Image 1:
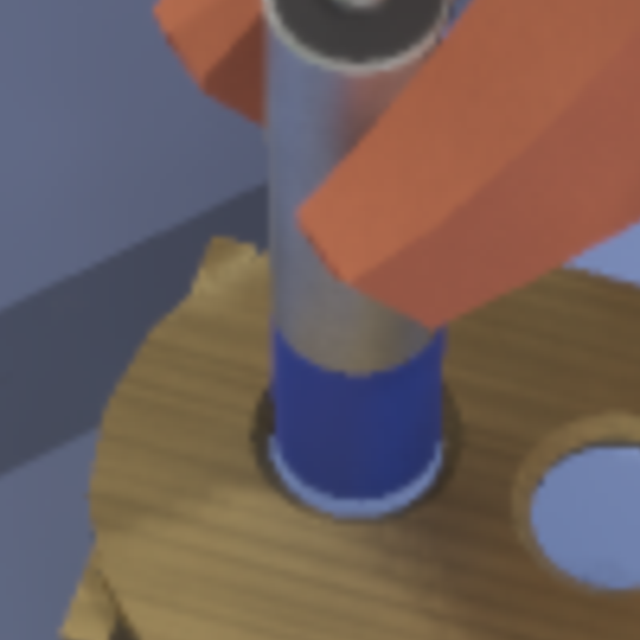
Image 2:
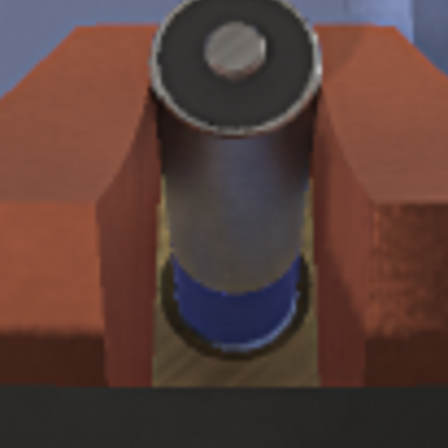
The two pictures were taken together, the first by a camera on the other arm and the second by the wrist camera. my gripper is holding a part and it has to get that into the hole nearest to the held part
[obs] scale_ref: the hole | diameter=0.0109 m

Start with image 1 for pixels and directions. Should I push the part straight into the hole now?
Yes. It's lined up and straight, so guide it straight in.
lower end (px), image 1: x=357, y=432
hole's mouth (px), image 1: x=357, y=434
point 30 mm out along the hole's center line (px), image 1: x=357, y=145
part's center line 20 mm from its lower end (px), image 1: x=358, y=246
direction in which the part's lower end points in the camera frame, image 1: [-0.02, 0.37, 0.93]
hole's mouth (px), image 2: x=235, y=288
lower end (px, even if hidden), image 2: x=235, y=288
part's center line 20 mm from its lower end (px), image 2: x=235, y=204
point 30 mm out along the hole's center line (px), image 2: x=235, y=150
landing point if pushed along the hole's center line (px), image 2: x=235, y=288
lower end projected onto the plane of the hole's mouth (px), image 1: x=357, y=434
